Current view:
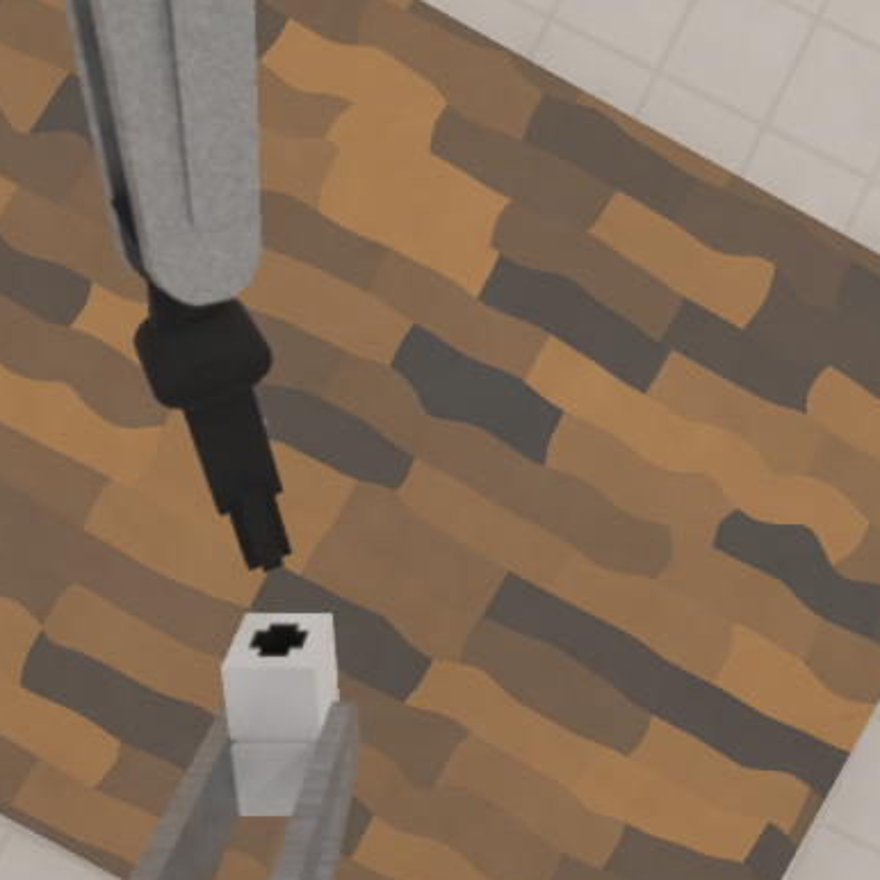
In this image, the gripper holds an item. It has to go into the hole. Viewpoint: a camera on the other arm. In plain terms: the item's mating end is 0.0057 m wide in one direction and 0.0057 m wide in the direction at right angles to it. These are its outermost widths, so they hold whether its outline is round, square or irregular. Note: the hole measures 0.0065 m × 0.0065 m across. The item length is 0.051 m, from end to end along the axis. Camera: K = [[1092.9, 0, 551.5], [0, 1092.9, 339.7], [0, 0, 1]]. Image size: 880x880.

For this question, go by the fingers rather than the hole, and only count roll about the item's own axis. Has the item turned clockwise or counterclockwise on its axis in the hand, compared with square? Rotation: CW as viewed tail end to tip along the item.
clockwise
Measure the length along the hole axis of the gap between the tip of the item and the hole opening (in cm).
1.04 cm
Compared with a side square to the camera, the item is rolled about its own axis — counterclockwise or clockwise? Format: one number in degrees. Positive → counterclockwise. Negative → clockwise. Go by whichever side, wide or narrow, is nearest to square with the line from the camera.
4
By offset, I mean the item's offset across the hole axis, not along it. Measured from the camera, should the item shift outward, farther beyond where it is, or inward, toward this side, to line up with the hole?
Inward
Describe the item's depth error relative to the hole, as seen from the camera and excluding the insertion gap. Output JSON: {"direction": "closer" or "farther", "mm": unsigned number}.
{"direction": "farther", "mm": 3.3}
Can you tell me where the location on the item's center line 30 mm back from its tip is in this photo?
(206, 363)
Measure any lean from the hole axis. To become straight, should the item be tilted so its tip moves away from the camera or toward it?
It should be tilted so its tip moves toward the camera.
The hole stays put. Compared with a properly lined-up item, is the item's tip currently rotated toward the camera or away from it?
The tip is rotated 11° away from the camera.
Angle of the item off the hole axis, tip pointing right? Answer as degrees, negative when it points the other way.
9
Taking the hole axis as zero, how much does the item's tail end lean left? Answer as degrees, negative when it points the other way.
9
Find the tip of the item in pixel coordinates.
(268, 556)
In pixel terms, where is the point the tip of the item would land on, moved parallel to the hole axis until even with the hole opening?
(275, 625)
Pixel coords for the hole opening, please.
(278, 639)
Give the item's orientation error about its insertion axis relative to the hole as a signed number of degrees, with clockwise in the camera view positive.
-28°
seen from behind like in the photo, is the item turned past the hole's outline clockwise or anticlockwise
anticlockwise
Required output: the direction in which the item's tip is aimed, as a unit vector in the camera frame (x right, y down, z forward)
[0.09, 0.84, 0.54]
